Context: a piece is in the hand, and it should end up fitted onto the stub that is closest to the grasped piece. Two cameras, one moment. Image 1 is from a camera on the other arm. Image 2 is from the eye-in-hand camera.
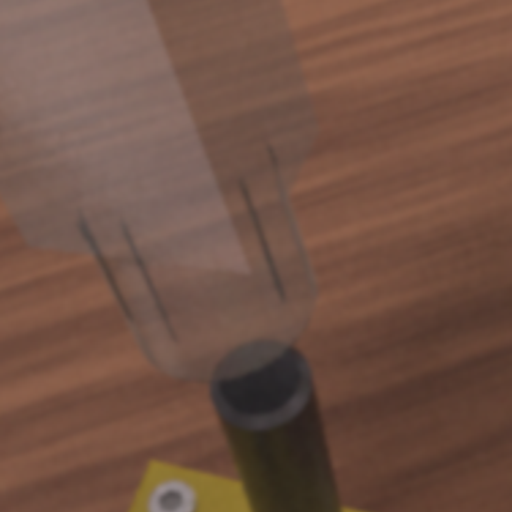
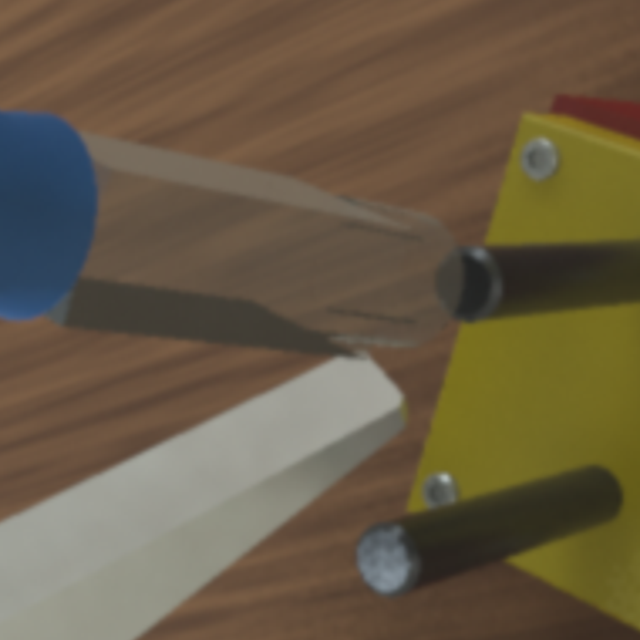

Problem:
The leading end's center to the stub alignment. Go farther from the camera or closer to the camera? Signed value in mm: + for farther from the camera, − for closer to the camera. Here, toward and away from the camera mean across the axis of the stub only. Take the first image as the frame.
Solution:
-1.2

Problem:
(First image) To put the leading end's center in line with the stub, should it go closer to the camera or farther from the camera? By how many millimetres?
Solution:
1.2 mm closer
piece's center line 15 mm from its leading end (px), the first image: [169, 171]
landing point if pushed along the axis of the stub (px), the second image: [454, 276]
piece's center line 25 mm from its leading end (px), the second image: [253, 253]

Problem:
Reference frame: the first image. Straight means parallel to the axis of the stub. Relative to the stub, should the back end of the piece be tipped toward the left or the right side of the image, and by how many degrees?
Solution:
Toward the right side, 4 degrees
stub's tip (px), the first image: [259, 378]
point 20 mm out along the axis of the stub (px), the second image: [367, 292]
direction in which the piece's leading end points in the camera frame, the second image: [0.69, 0.14, 0.71]
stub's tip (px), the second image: [464, 284]
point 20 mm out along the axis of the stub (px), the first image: [219, 239]
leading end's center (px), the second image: [409, 279]

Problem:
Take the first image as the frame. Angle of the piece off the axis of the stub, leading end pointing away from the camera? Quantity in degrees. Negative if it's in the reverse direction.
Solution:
-9

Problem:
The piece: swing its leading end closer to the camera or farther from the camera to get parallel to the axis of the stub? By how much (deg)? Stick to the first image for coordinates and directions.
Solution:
9° farther
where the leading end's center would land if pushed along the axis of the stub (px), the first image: [244, 369]
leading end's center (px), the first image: [226, 307]
